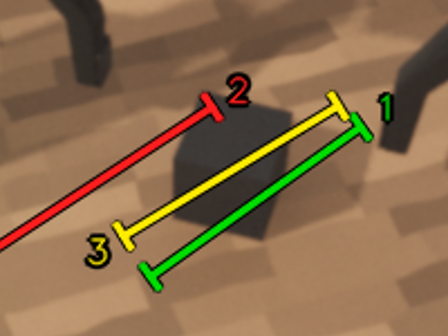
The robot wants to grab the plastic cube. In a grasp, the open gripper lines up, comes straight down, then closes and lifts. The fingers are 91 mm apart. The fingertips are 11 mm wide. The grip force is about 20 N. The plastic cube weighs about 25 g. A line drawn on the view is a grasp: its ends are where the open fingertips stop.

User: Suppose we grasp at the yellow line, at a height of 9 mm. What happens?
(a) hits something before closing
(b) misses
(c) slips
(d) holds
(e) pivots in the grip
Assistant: d
